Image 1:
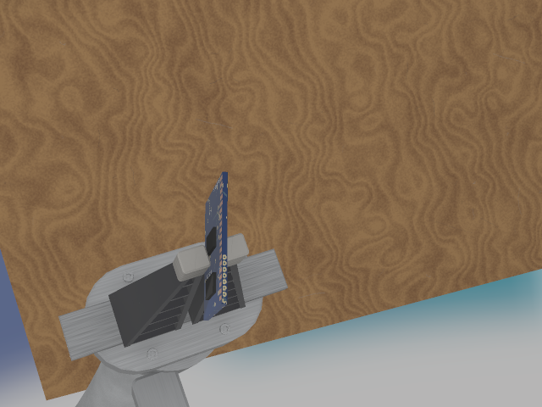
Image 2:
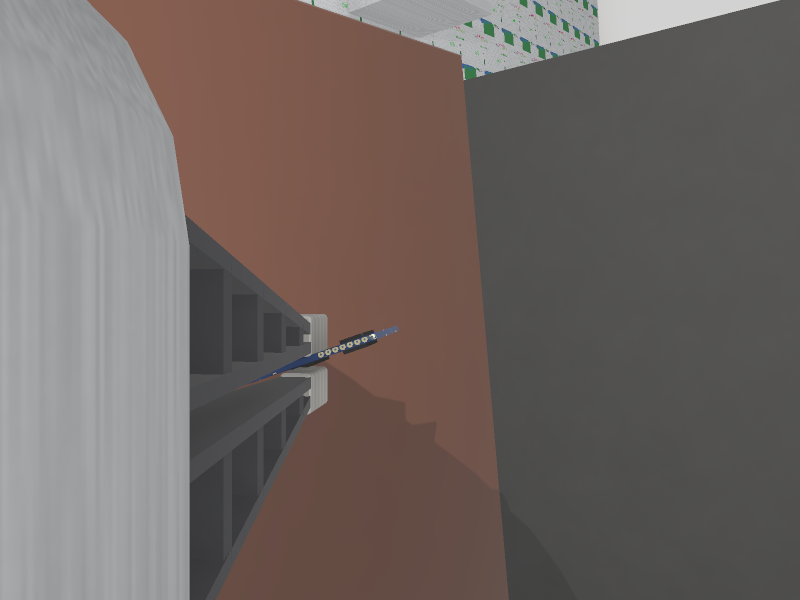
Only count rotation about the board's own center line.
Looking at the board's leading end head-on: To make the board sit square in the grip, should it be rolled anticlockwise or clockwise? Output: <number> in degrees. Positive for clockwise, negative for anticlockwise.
-19.4

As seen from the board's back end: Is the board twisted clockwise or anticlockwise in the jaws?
anticlockwise

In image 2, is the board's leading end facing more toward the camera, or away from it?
away

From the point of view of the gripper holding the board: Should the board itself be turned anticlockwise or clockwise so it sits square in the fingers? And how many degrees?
clockwise, 19.4°
